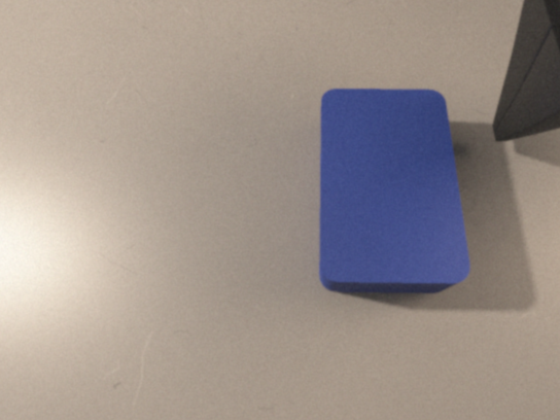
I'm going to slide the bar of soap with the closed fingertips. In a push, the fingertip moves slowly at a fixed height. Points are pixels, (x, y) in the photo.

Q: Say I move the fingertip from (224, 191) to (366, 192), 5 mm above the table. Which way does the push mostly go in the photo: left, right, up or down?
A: right

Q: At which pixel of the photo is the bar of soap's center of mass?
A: (383, 187)

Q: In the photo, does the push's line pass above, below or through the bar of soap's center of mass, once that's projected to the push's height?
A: Through it

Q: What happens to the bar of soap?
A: It slides along with almost no turn.
